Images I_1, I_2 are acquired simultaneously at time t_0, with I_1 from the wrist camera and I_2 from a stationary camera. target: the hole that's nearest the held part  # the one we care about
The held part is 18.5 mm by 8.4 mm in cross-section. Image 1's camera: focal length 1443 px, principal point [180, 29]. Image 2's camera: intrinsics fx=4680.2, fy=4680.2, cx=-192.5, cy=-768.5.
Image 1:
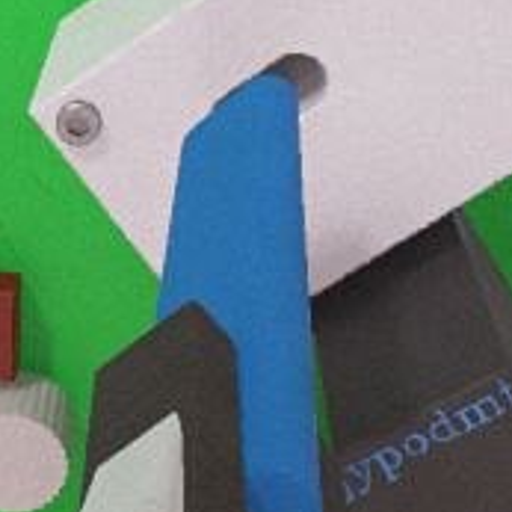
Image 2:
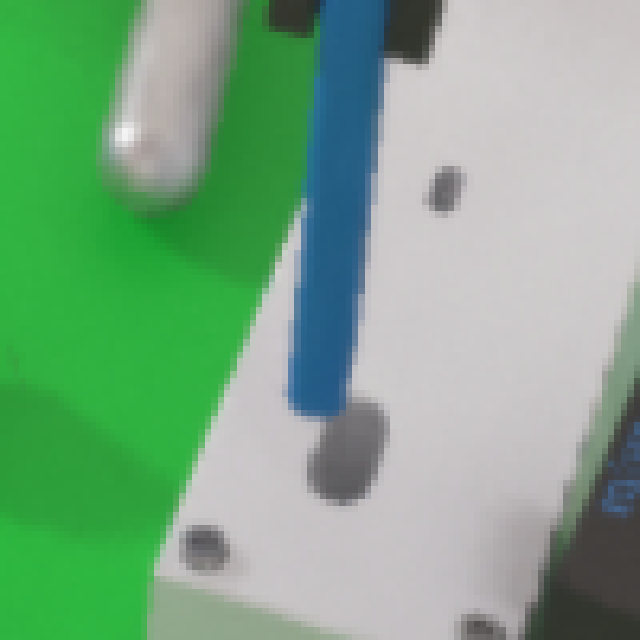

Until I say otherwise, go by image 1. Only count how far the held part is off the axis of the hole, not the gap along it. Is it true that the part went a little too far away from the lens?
No

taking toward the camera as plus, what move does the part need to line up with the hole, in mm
-3.1 mm

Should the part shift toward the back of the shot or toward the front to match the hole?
Toward the back

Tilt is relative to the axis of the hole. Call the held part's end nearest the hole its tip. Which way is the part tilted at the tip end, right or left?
Right

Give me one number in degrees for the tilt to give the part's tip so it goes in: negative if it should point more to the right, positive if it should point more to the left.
+2°

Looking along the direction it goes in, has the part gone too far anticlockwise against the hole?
Yes

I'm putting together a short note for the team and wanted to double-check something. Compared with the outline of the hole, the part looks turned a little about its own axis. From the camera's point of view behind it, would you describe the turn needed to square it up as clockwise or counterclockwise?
Clockwise

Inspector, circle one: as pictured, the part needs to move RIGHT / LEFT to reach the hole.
Right

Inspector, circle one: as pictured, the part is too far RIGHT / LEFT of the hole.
Left

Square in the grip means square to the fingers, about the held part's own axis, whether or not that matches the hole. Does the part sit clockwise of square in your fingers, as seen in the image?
No
